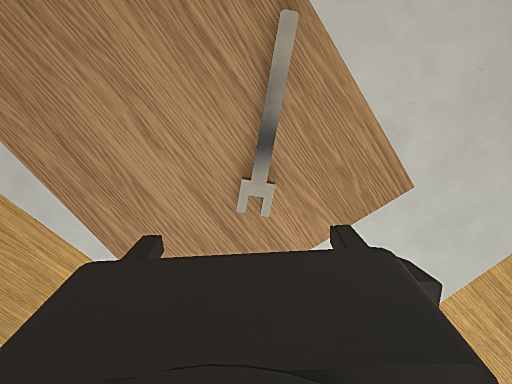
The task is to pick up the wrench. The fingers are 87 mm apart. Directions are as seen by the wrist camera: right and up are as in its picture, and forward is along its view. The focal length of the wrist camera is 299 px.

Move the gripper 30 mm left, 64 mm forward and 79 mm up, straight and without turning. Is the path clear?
Yes.
